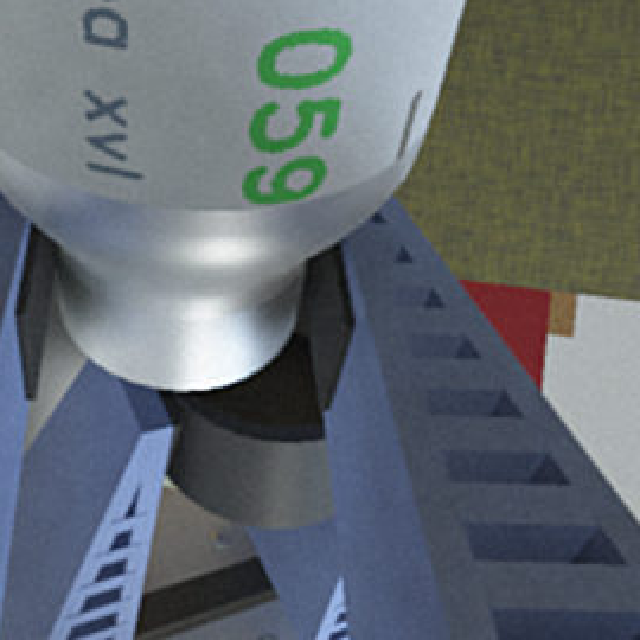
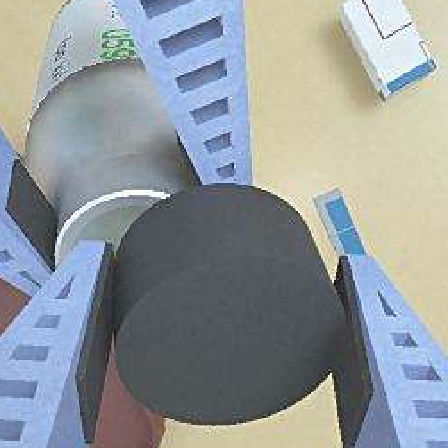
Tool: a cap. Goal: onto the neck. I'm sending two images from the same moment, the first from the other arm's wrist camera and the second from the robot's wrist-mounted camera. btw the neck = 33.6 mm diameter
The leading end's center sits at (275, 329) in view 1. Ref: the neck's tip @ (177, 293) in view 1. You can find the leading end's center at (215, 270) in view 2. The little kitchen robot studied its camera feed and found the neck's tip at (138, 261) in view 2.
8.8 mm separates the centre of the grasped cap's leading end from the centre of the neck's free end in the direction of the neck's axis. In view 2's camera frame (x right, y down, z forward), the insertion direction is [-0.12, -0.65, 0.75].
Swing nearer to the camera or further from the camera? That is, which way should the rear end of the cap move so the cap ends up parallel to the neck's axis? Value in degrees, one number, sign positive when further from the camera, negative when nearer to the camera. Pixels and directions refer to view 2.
2
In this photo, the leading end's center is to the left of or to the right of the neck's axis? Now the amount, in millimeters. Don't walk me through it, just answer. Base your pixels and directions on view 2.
14.9 mm right
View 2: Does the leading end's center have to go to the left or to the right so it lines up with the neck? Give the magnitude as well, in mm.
14.9 mm left
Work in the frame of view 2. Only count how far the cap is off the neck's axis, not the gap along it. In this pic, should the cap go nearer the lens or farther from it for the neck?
Farther
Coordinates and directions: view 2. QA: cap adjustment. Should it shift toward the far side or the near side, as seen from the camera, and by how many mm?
Far side, 2.8 mm
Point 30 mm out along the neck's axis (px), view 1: (169, 419)
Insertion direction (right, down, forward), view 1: [0.04, -0.78, -0.63]
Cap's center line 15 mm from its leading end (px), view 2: (227, 323)
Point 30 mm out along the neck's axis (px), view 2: (143, 373)
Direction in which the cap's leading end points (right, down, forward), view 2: [-0.14, -0.63, 0.77]
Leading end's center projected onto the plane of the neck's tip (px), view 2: (210, 243)
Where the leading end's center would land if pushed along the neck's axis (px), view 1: (282, 288)
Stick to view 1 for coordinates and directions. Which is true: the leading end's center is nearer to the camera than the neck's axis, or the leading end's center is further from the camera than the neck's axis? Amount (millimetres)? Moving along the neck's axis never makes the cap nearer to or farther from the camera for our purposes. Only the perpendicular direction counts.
3.8 mm further
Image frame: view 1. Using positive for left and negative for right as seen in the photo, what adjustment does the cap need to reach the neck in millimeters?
+14.7 mm
